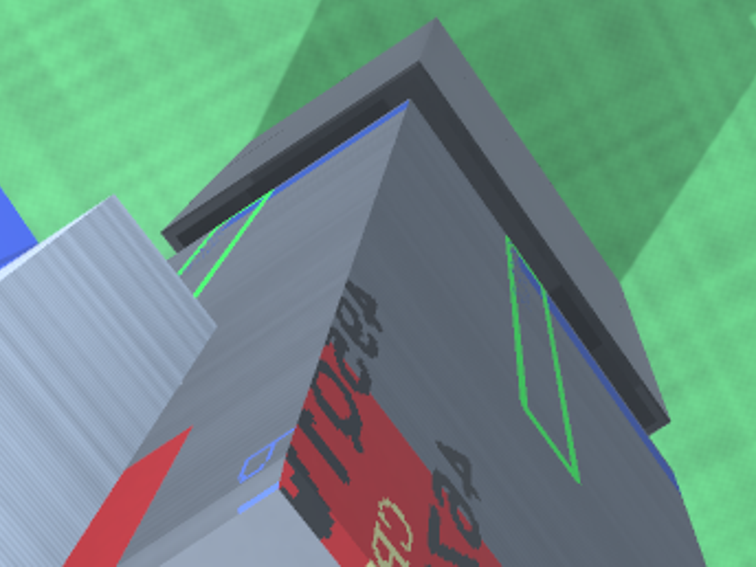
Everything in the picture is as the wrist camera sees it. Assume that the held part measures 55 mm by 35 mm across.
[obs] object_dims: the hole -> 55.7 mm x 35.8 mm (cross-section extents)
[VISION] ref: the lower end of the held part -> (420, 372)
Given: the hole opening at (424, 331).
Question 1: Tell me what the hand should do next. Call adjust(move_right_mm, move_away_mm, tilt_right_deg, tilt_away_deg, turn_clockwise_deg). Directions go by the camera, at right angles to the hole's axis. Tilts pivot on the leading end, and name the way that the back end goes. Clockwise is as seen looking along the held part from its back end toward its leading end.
adjust(-0.3, 0.2, 0, 0, 0)
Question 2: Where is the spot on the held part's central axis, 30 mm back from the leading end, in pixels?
(398, 558)
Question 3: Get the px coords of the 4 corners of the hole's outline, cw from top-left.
(175, 236), (415, 76), (657, 421), (431, 566)
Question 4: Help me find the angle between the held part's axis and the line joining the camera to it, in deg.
29°
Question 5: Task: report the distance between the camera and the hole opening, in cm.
12.1 cm
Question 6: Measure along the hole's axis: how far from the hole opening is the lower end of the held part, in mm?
10.4 mm
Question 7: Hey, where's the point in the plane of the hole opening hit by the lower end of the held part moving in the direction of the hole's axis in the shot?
(426, 330)
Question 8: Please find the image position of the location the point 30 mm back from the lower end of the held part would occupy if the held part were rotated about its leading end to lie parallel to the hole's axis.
(396, 558)
